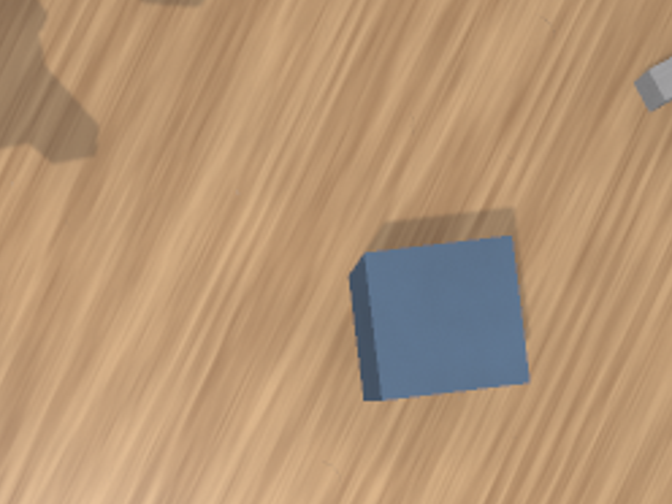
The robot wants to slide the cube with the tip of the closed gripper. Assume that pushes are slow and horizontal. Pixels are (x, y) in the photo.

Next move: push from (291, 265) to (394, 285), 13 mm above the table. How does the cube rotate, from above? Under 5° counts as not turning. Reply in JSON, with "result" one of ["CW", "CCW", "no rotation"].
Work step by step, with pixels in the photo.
In the photo, it goes mostly right.
The center of mass is at (431, 325). Projected to the push's height, it's at (425, 328).
The push's line passes above the center of mass.
Pushing right, above the center of mass, turns it clockwise.
Answer: {"result": "CW"}
